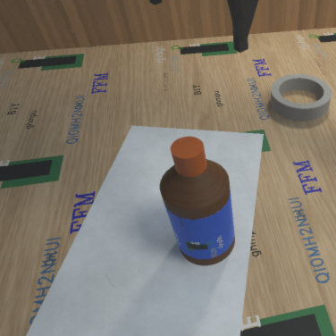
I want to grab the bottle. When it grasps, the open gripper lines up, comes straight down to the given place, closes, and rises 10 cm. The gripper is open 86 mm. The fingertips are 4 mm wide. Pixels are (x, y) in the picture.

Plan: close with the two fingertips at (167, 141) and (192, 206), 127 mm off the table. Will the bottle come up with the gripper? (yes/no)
no
